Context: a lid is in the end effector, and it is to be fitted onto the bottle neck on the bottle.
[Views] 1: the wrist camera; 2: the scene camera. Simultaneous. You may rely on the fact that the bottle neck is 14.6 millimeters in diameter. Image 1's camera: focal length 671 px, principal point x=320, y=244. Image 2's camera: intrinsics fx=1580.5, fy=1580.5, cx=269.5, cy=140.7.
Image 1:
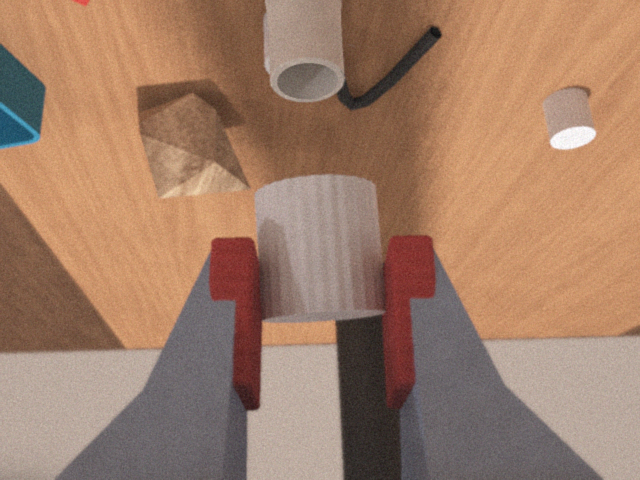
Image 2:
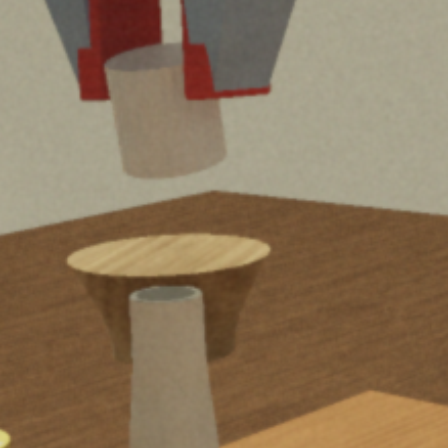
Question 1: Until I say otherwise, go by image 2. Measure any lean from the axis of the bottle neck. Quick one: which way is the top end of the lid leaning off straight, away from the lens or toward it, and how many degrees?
Toward the lens, 9°
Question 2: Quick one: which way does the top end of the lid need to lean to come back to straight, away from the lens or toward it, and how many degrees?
Away from the lens, 9°
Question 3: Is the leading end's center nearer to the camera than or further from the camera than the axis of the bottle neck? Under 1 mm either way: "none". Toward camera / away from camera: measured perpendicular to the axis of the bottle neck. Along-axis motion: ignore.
Further
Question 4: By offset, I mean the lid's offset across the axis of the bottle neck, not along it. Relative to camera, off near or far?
Far
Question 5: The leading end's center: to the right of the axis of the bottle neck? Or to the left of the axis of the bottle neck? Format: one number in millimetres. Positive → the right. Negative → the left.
3.2
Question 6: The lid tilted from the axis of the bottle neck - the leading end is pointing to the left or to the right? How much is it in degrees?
6° right
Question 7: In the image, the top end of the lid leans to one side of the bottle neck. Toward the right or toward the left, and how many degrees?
Toward the left, 6°
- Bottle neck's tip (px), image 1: x=307, y=81
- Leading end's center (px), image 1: x=315, y=192
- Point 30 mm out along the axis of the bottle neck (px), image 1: x=314, y=222
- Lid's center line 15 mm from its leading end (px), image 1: x=321, y=277
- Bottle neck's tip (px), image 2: x=165, y=293
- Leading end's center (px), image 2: x=175, y=161
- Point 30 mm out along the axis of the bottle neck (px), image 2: x=158, y=145
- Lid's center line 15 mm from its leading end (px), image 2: x=163, y=89
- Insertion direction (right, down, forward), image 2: [0.04, 0.99, 0.13]
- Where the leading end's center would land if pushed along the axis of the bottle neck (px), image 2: x=181, y=289
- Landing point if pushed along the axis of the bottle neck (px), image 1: x=308, y=67
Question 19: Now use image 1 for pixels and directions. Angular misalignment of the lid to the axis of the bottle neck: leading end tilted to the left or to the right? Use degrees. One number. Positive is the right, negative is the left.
-1
